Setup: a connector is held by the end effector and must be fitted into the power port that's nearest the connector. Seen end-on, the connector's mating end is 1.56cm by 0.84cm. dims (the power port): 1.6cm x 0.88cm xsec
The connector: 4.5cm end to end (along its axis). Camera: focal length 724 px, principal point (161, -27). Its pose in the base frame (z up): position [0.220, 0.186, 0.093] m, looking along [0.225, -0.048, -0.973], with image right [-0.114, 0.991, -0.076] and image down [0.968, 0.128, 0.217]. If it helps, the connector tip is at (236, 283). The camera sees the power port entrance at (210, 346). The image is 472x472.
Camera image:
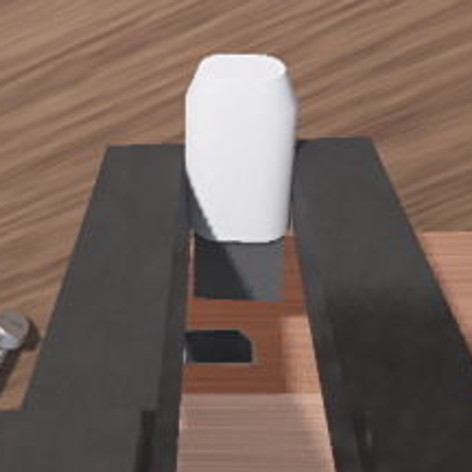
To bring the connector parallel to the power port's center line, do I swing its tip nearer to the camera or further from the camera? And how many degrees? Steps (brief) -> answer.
Tip at (236, 283)
30 mm back along its center line: (240, 144)
If it were straight, that would be at (227, 133)
The difference has a component of 9.7 px nearer to the camera
At about 2.54 px/mm, that's 9.7 / 2.54 = 3.8 mm
Its back end leans asin(3.8 / 30) = 7° that way, so its tip points further from the camera
So: Nearer, 7 degrees

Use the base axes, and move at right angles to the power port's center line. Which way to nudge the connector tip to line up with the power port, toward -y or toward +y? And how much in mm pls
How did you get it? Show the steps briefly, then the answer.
Move to the right ≈ -5.6 mm, along [-0.19, 0.98, -0.04]
Move further from the camera ≈ 4.4 mm, along [0.01, -0.04, -1.00]
y: -5.6 × 0.98 + 4.4 × -0.04 = -5.7 mm
So: -y, 5.7 mm

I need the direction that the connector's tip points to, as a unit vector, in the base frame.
[0.99, 0.12, -0.12]

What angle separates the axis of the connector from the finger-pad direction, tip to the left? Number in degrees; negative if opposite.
4

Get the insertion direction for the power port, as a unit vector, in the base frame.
[0.98, 0.19, 0.00]

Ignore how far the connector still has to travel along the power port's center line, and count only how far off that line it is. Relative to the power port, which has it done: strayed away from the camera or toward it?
toward

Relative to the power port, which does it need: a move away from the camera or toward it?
away

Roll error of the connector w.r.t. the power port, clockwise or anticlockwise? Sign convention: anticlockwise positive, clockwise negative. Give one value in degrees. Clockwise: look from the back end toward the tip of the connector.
0

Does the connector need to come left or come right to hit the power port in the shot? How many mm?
Left, 5.6 mm

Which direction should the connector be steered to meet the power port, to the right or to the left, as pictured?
It should be steered to the left.

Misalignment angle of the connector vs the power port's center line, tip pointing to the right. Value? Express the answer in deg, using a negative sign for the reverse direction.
-4

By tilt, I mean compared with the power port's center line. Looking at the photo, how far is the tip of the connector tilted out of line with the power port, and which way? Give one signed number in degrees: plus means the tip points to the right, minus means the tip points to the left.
-4°
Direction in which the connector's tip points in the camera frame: [0.01, 0.94, 0.34]
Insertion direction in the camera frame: [0.07, 0.97, 0.21]
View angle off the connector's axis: 47 degrees
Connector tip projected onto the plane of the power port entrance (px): (240, 361)
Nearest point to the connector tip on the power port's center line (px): (205, 270)
